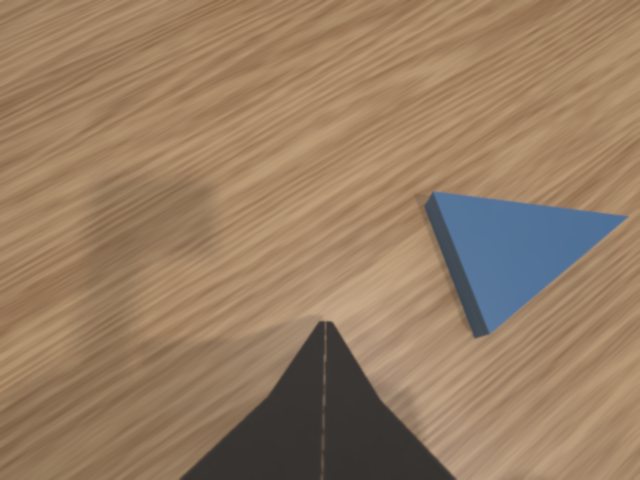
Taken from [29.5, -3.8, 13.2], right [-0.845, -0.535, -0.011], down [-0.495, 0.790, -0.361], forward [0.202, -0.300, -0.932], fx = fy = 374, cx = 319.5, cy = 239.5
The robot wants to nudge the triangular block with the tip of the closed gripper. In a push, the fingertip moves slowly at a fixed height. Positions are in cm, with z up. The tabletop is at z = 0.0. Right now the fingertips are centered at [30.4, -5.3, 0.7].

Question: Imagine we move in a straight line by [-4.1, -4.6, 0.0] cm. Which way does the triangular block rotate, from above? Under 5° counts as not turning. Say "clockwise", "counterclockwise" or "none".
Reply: counterclockwise

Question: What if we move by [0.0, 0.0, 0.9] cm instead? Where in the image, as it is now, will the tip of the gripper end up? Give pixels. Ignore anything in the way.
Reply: [325, 322]

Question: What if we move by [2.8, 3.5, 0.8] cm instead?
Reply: [183, 371]

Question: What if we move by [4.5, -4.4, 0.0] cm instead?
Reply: [287, 167]
